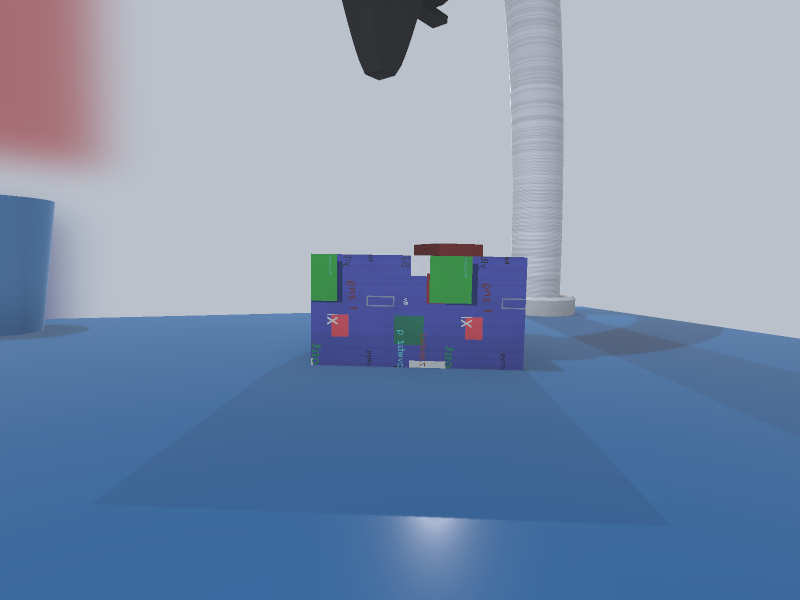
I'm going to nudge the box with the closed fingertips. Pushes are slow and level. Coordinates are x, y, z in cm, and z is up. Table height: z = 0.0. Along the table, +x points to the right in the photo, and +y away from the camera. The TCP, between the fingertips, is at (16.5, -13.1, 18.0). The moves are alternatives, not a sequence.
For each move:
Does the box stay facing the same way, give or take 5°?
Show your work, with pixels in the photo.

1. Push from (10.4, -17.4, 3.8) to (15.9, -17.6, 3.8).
Center of mass: (417, 302)
Path: (272, 293) to (363, 295)
Looking along the push, its line passes 3.9 cm right of the center of mass.
Pushing on the right turns it counterclockwise.
Answer: No.

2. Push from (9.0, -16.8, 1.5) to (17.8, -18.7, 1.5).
Center of mass: (417, 302)
Path: (251, 330) to (395, 337)
Looking along the push, its line passes 5.0 cm right of the center of mass.
Pushing on the right turns it counterclockwise.
Answer: No.
